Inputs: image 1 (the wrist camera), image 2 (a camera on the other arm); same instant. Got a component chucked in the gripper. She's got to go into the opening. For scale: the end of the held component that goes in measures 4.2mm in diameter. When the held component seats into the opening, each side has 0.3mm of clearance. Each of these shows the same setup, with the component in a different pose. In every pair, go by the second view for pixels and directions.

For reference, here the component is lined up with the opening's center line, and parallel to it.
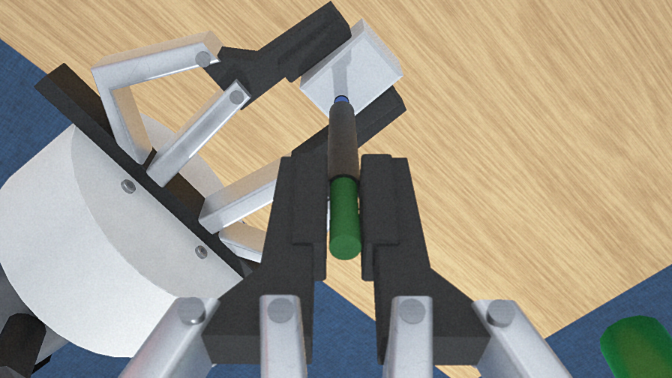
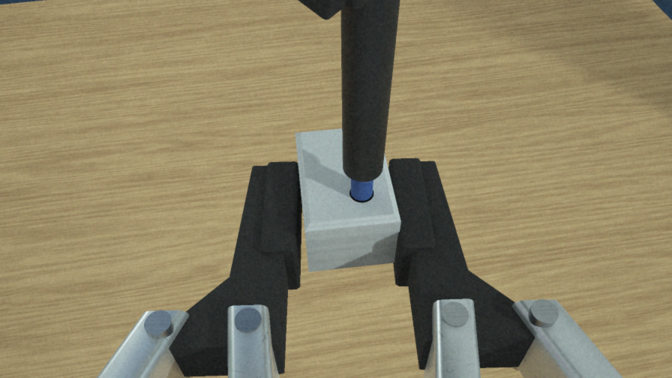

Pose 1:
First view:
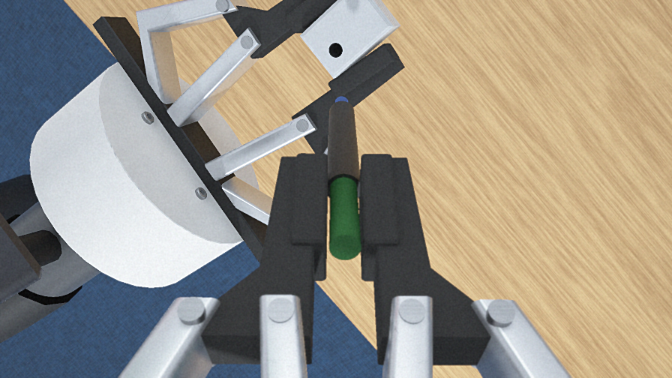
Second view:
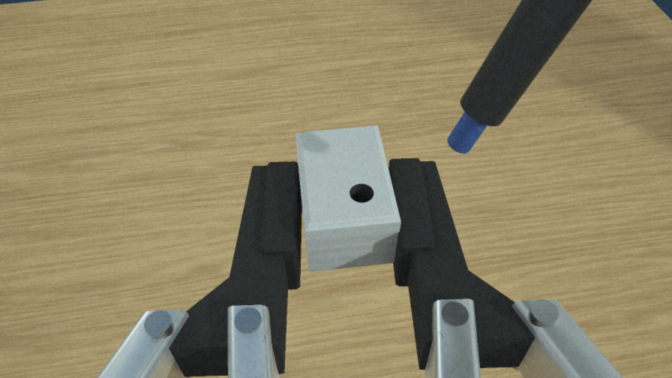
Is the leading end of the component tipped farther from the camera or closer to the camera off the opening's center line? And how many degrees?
closer, 9°
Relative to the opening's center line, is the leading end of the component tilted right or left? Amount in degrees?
left, 18°

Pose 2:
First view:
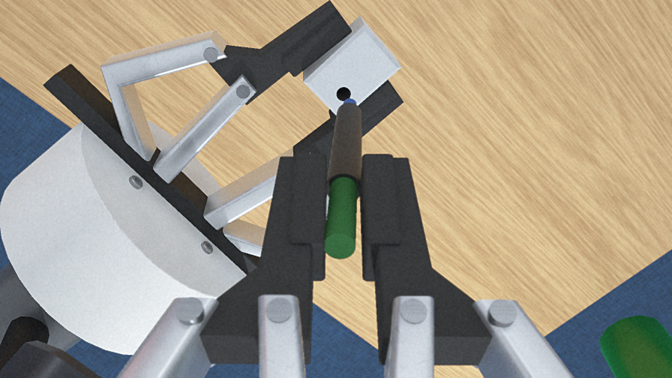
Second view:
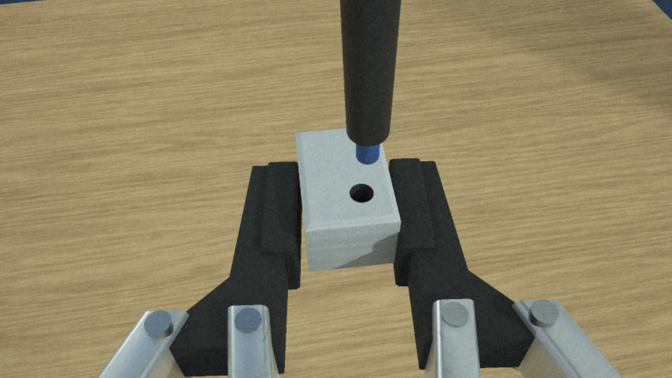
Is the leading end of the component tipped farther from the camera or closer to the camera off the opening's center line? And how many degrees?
farther, 7°
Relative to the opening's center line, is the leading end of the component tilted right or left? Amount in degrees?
right, 1°

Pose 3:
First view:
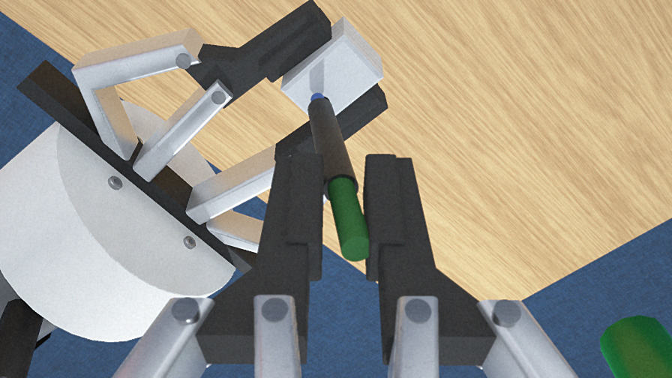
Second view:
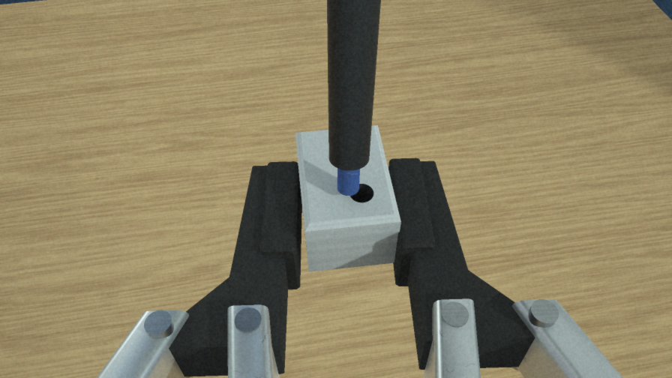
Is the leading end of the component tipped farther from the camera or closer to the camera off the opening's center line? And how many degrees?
closer, 9°
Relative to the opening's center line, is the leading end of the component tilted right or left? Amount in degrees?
left, 1°

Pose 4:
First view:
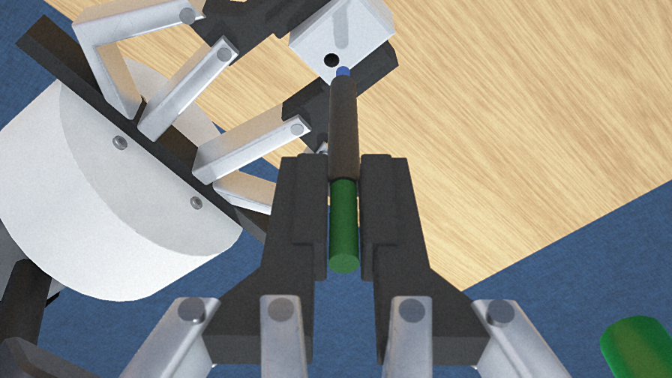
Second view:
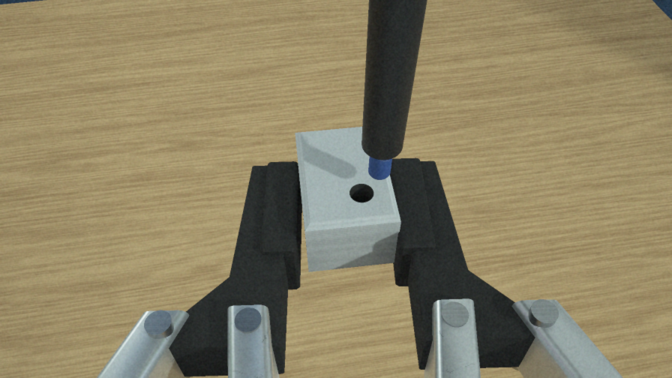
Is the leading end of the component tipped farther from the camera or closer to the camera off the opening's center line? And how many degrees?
farther, 1°
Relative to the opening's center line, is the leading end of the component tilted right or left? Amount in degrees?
left, 1°
